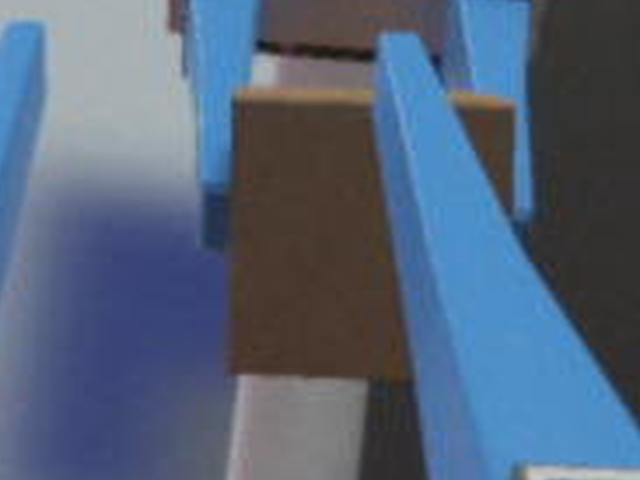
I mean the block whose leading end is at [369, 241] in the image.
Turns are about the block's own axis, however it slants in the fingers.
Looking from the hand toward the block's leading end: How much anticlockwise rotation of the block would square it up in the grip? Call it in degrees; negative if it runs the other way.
+3
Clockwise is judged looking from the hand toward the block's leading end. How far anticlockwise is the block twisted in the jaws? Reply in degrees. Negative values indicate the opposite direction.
-3
